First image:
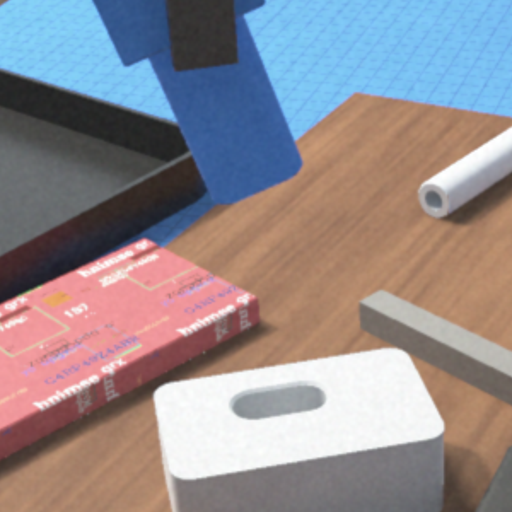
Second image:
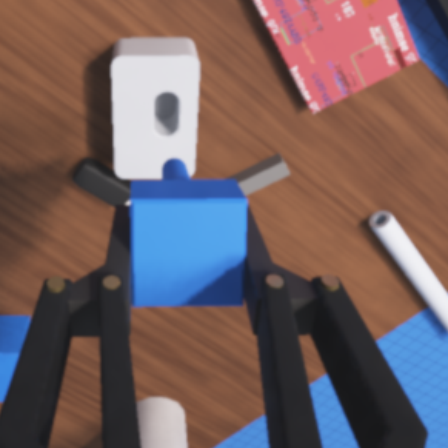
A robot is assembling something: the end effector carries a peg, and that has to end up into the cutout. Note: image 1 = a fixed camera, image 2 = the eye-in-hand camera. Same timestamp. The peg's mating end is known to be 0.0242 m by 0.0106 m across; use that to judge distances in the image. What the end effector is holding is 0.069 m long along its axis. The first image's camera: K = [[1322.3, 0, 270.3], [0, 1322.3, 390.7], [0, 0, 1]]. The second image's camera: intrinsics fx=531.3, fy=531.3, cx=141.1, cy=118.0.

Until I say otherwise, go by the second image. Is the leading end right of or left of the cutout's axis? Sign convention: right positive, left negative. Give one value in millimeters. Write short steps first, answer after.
Leading end at (174, 184), cutout at (166, 115)
Gap along the axis ≈ 66.0 mm
Pushed straight in, it lands at (166, 113)
Its miss has a component of 0.6 px right
Scale that way ≈ 1.88 px/mm
Offset = 0.6 / 1.88 = 0.3 mm
Answer: +0.3

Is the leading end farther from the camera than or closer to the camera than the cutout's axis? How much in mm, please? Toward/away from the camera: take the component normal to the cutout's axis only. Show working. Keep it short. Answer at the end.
The second image: leading end at (174, 184), cutout at (166, 115)
The first image: leading end at (259, 184), cutout at (279, 399)
Let g be the gap along the axis, d the offset away from the second image's camera, and s the offset to the right in the second image
s ≈ 0.3 mm
In the second image it looks 29.4 mm out along the axis: 0.46 g + 0.89 d = 29.4
In the first image it looks 53.8 mm out along the axis: 0.82 g + 0.15 d + 0.56 s = 53.8
Solving: g = 65.6 mm, d = -0.9 mm
Answer: 0.9 mm closer

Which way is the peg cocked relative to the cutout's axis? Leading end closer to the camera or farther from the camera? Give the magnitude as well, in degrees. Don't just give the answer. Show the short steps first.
If it were straight, the peg would be seen about 35° from end-on
It's seen about 18° from end-on
Its rear end leans 35 - 18 = 17° closer to the camera, so its leading end points farther from the camera
Answer: 17° farther

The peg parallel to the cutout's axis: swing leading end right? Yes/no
yes
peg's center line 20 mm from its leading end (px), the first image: (229, 115)
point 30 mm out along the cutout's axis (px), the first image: (273, 307)
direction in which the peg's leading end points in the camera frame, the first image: [0.35, 0.73, 0.58]
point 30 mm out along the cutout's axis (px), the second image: (169, 144)
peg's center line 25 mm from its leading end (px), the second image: (178, 205)
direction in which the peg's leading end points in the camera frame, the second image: [0.00, -0.18, 0.98]
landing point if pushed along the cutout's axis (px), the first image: (275, 400)
